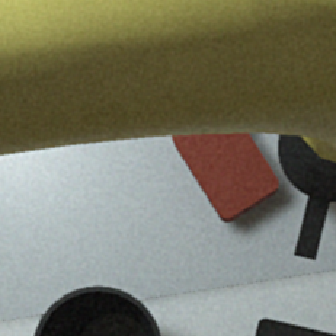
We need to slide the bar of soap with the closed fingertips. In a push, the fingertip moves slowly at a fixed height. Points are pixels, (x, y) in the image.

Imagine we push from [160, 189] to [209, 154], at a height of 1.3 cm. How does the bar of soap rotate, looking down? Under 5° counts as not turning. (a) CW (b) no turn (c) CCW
a
